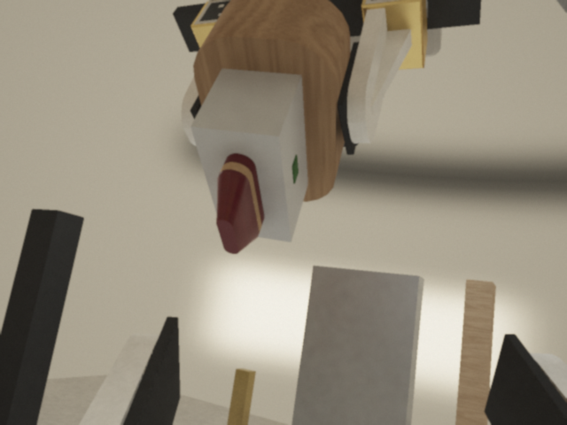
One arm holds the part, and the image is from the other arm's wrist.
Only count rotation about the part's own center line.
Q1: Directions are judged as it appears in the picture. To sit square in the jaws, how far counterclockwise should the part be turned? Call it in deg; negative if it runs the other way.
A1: 10

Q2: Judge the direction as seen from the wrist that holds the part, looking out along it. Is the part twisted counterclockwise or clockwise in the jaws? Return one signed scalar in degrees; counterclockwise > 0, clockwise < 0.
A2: 10
